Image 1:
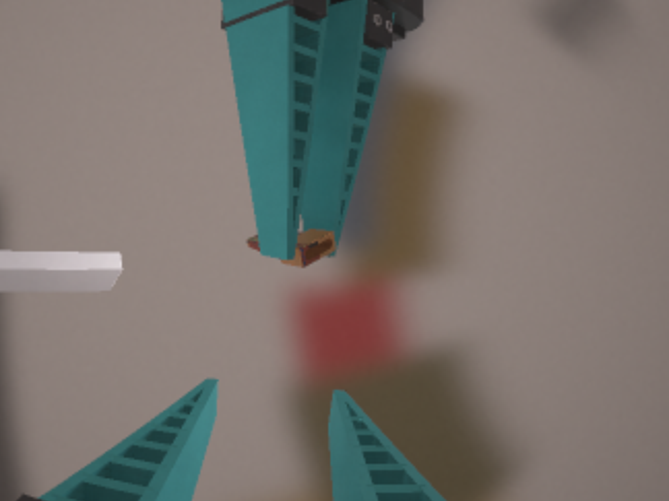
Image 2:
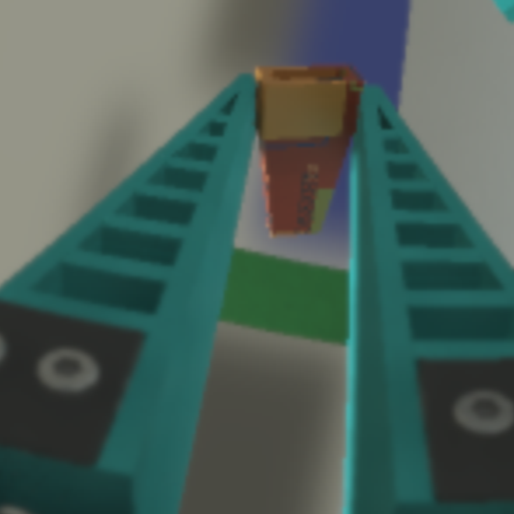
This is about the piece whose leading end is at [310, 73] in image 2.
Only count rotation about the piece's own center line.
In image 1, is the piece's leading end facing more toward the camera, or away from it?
toward

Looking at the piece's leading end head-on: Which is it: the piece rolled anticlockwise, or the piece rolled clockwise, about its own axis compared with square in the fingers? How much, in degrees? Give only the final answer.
anticlockwise, 18°

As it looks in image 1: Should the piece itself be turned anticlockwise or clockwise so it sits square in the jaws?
clockwise

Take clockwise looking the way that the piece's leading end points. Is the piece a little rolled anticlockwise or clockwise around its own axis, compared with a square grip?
clockwise

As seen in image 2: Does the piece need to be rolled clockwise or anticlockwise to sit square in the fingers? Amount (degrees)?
clockwise, 18°
